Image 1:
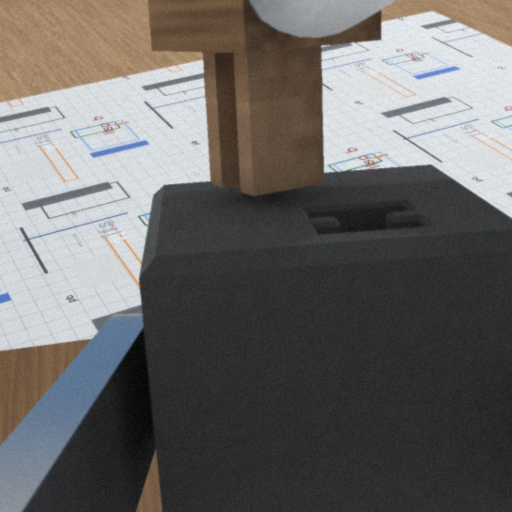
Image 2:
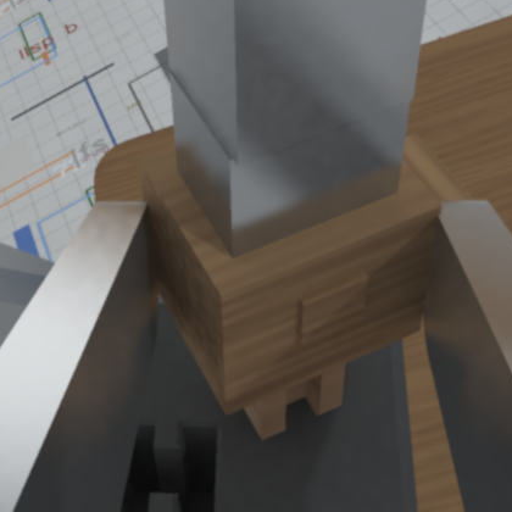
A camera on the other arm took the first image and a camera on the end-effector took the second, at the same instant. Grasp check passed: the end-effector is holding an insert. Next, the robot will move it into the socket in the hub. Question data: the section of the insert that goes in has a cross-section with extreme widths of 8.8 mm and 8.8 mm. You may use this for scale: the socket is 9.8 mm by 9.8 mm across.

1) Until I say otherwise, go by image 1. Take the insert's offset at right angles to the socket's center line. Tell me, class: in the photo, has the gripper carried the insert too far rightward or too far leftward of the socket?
It has carried it too far leftward.
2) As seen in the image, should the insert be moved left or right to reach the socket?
Right
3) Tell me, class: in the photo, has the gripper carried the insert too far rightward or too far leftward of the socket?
It has carried it too far leftward.
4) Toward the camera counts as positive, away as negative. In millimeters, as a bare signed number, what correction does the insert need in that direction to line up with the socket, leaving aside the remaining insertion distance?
10.0
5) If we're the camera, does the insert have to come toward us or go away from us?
toward us
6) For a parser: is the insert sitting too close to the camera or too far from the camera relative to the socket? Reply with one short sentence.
It is too far from the camera.
